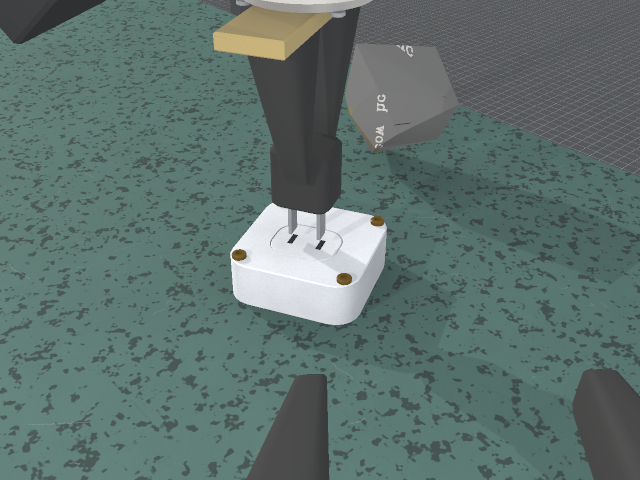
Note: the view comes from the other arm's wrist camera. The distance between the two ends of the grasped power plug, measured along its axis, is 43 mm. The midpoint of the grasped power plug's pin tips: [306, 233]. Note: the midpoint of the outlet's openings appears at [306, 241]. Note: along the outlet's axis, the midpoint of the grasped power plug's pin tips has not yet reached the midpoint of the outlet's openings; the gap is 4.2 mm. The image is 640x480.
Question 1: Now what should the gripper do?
It's lined up and straight, so guide it straight in.
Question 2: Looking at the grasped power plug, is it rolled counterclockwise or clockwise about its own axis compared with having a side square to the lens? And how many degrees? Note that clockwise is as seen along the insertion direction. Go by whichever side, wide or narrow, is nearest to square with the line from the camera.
clockwise, 22°
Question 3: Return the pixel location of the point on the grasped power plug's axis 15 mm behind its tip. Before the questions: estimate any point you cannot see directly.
[306, 203]
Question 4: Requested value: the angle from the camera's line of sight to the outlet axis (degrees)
56°
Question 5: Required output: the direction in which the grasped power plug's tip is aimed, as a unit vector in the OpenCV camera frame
[0.00, 0.83, 0.56]
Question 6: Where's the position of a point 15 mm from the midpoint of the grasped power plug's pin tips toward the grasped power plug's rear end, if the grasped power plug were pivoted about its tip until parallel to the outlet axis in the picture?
[306, 203]
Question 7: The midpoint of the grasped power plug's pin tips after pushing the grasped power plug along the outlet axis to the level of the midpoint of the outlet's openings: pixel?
[306, 242]
